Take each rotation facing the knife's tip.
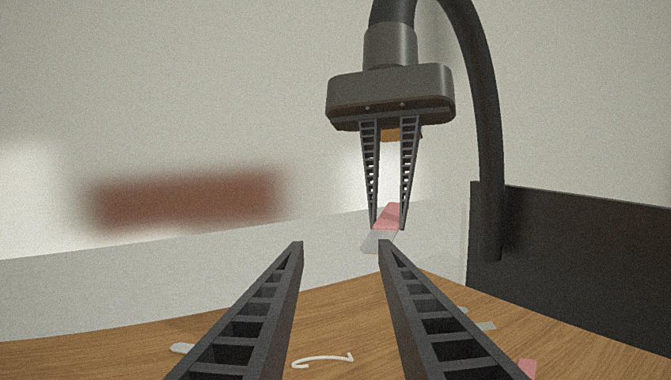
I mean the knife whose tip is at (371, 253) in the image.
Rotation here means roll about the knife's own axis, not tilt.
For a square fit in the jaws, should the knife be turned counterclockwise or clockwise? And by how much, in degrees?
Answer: 4 degrees counterclockwise
